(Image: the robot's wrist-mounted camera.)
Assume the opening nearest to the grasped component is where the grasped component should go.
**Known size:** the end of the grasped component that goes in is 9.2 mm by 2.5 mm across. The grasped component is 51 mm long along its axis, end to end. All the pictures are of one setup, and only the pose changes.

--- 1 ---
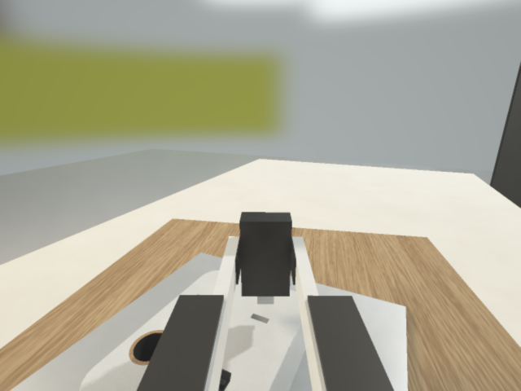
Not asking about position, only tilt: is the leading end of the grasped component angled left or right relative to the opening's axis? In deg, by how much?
0°
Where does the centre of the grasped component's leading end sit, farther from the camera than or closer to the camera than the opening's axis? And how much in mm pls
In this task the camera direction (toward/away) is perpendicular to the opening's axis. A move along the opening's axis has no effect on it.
0.6 mm farther
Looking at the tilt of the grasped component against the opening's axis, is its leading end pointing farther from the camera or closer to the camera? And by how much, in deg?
1° farther
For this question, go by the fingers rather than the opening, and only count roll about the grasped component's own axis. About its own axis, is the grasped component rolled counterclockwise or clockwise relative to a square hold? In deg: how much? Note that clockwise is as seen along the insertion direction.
0°
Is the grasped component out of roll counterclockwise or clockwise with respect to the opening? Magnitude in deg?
25° counterclockwise
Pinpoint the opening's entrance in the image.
(259, 318)
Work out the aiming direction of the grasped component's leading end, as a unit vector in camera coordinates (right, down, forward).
[0.00, 0.95, 0.31]
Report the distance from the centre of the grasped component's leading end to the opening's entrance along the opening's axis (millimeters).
9.9

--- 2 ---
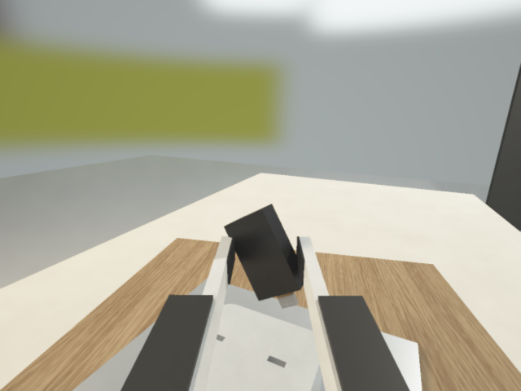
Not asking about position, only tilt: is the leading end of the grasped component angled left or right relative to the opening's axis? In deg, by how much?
28° right
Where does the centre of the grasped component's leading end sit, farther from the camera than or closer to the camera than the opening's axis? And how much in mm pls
0.7 mm closer
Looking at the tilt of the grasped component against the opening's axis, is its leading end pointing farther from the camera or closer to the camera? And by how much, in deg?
14° closer
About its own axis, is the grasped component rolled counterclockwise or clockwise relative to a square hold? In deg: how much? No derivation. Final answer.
28° clockwise
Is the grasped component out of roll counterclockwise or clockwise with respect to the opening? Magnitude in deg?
1° counterclockwise
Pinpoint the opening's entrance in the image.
(276, 361)
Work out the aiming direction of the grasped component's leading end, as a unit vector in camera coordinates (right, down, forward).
[0.43, 0.90, -0.02]
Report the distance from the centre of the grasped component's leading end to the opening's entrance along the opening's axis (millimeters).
37.2
